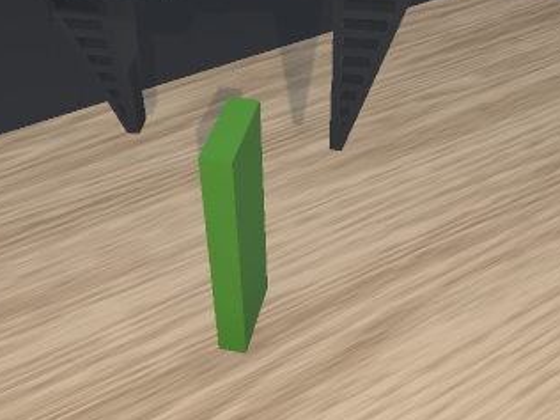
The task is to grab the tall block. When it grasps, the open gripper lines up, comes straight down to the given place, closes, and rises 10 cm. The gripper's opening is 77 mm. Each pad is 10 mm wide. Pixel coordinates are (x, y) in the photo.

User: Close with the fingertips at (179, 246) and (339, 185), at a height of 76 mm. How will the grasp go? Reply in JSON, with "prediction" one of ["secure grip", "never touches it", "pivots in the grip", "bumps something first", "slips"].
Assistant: {"prediction": "secure grip"}
